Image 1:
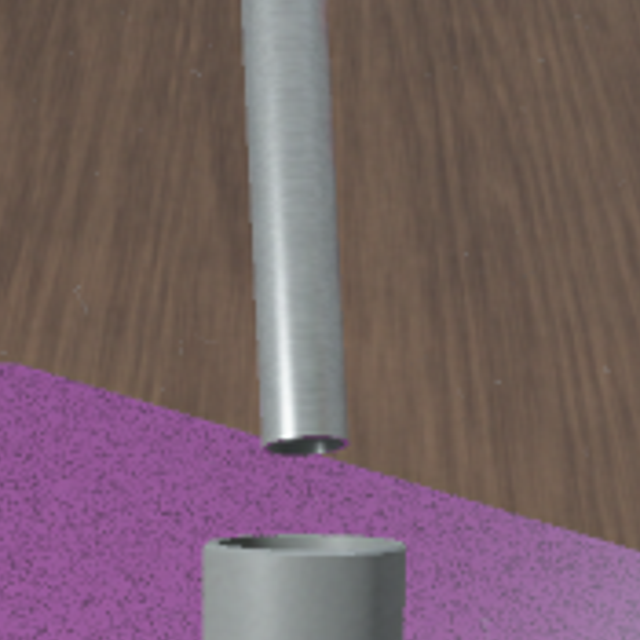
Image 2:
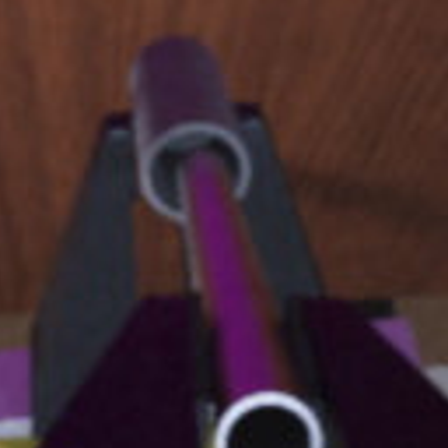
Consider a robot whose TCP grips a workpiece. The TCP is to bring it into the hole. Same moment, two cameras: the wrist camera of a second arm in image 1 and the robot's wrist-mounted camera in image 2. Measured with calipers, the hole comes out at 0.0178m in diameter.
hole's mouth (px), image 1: (304, 542)
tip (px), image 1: (305, 446)
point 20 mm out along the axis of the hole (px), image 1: (307, 339)
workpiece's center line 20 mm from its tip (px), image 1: (296, 257)
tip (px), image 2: (202, 174)
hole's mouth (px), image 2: (196, 173)
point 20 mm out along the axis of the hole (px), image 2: (207, 223)
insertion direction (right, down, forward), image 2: [-0.06, -0.46, 0.89]
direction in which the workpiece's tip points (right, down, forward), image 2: [0.00, -0.23, 0.97]
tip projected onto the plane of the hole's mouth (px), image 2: (197, 152)
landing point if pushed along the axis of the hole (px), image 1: (304, 538)

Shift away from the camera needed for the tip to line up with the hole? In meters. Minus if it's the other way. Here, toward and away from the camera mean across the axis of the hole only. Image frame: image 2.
0.004

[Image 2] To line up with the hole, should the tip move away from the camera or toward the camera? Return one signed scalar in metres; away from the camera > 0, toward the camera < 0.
0.004

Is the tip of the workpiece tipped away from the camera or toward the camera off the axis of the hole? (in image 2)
away

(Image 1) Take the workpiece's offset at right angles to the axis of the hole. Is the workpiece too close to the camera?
No.

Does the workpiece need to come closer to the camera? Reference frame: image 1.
Yes.
